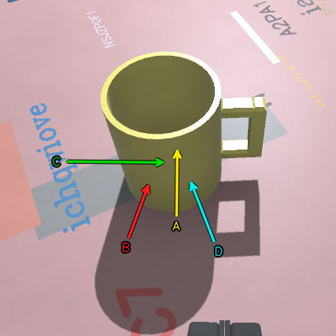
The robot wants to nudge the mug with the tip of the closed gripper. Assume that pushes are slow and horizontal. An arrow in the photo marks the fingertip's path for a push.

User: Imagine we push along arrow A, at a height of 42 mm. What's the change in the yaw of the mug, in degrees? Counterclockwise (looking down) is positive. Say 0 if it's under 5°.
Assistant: 0
